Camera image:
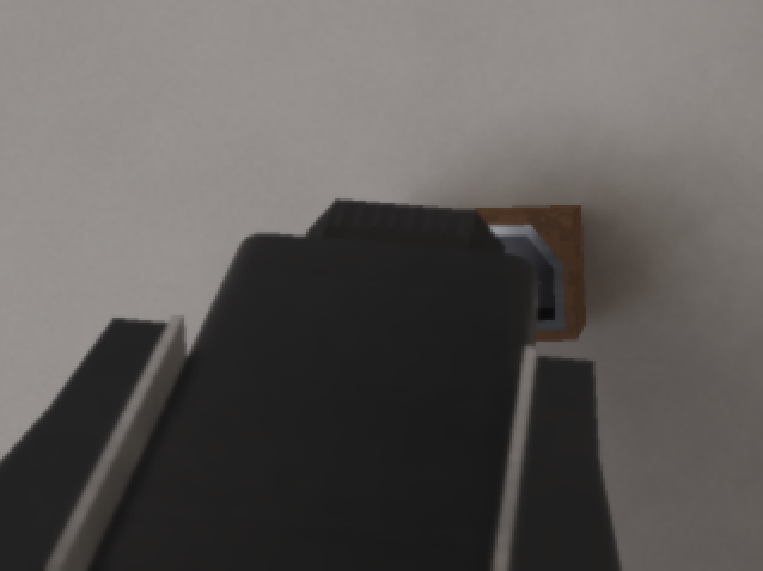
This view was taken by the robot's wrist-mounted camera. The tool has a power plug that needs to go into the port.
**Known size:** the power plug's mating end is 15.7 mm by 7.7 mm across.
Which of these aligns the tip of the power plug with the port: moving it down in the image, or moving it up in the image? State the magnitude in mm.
6.5 mm down
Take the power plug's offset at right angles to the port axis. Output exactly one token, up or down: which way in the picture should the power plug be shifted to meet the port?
down
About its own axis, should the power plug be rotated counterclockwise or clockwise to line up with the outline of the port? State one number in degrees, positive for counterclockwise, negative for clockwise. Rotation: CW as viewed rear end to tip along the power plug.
8
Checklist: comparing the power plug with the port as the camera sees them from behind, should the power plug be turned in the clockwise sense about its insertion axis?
No
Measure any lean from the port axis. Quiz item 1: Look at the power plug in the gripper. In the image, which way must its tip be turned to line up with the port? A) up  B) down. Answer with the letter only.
B
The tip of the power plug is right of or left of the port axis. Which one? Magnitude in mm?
0.1 mm left
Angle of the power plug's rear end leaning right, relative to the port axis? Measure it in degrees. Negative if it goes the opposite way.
1
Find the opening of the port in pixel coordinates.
(471, 279)
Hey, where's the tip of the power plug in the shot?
(406, 244)
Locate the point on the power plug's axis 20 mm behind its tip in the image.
(358, 410)
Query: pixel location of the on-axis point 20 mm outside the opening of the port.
(433, 308)
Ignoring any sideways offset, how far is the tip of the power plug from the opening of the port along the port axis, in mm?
Can't tell exactly when looking along the axis: roughly 25 to 41 mm. A look from the side would settle it.
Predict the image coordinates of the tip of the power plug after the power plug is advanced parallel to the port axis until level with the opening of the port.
(470, 213)
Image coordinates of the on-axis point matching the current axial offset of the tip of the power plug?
(407, 327)
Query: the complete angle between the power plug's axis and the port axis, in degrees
28
